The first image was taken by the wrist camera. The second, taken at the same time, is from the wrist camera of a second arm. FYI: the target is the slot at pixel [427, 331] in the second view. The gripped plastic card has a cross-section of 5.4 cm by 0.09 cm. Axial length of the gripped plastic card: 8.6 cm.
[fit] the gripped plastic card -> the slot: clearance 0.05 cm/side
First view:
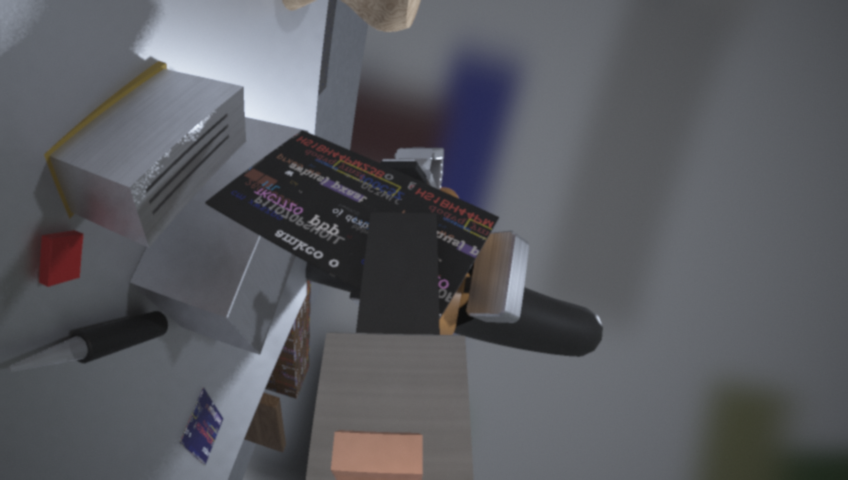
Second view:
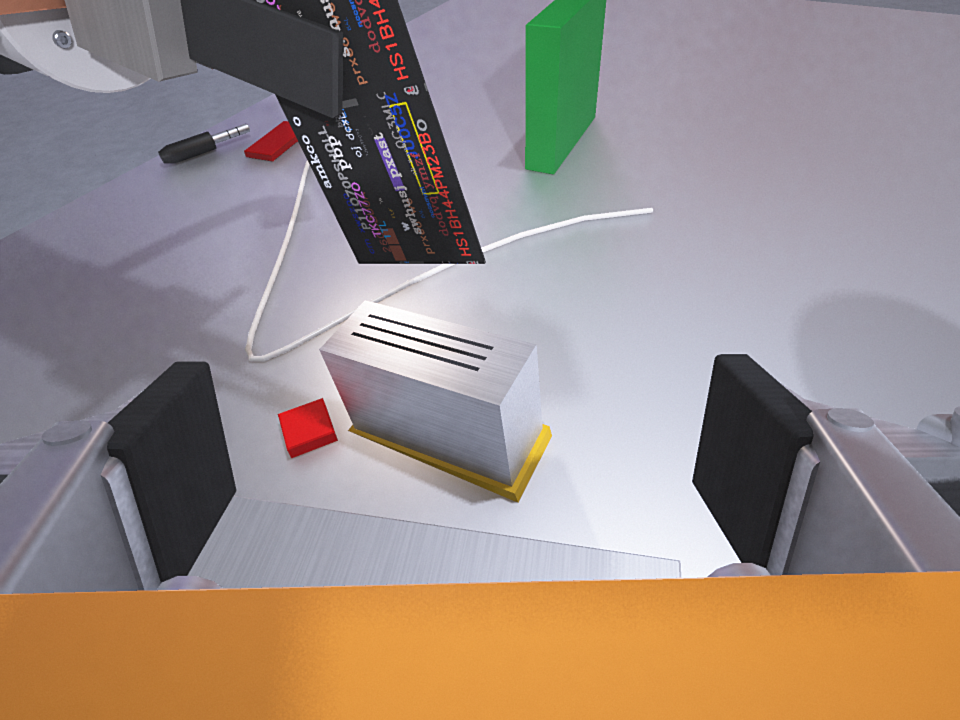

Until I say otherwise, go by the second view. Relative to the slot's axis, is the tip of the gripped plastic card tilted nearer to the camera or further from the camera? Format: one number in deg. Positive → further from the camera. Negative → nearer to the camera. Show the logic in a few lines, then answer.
If it were straight, the gripped plastic card would be seen about 56° from end-on
It's seen about 65° from end-on
Its tail end leans 65 - 56 = 9° further from the camera, so its tip points nearer to the camera
Answer: -9
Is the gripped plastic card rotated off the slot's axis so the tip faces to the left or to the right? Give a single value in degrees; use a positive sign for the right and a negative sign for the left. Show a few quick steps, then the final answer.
Tip at (417, 263)
50 mm back along its center line: (354, 113)
If it were straight, that would be at (381, 114)
The difference has a component of 26.3 px to the left
At about 3.6 px/mm, that's 26.3 / 3.6 = 7.3 mm
Its tail end leans asin(7.3 / 50) = 8° that way, so its tip points to the right
Answer: 8
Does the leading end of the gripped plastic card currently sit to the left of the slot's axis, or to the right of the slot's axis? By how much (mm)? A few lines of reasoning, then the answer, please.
Tip at (417, 263), slot at (427, 331)
Gap along the axis ≈ 30.4 mm
Pushed straight in, it lands at (433, 330)
Its miss has a component of 6.5 px to the right
Scale that way ≈ 2.68 px/mm
Offset = 6.5 / 2.68 = 2.4 mm
Answer: 2.4 mm right
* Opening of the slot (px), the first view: (189, 148)
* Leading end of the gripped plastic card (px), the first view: (257, 162)
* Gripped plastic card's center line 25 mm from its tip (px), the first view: (310, 188)
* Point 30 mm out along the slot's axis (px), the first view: (253, 168)
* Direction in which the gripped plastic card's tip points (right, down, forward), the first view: [-0.88, -0.42, 0.20]
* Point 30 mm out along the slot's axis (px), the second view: (410, 265)
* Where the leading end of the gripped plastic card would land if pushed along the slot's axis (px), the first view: (192, 143)
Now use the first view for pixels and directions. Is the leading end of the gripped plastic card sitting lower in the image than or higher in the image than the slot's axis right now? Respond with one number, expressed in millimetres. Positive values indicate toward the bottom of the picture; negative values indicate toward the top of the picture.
-2.3
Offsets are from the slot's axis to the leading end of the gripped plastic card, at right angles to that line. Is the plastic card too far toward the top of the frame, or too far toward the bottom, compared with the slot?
Too far toward the top
